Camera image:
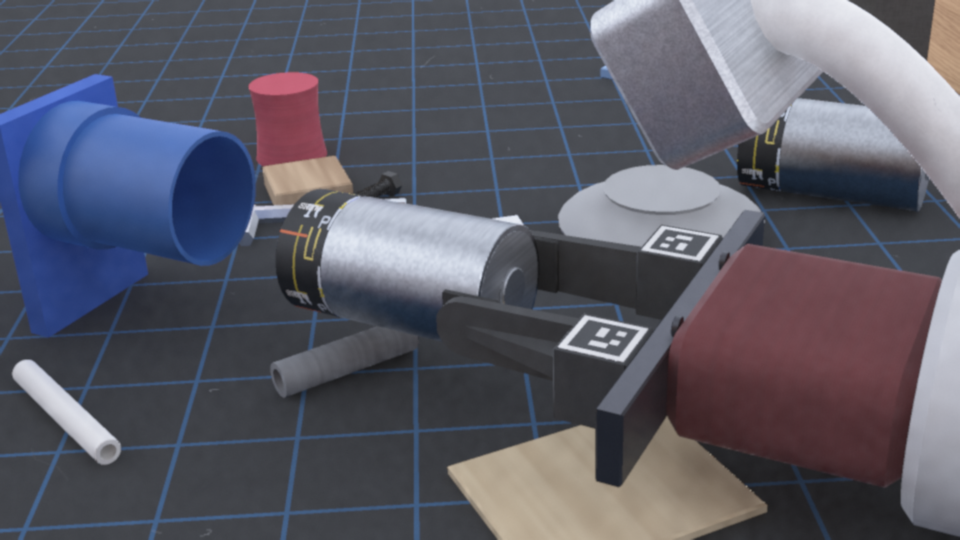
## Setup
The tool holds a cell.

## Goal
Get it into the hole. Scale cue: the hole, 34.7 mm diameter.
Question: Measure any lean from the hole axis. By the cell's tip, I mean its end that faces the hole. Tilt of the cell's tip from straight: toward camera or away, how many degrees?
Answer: Away, 3°
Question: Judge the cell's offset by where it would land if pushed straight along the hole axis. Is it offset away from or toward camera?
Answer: Away
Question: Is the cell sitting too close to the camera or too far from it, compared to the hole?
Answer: Too far
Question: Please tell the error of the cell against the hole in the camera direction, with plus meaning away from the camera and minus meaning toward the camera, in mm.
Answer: +9.1 mm
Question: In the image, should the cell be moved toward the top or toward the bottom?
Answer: Top
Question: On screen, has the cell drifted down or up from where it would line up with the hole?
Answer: Down
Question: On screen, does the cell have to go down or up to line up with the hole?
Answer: Up
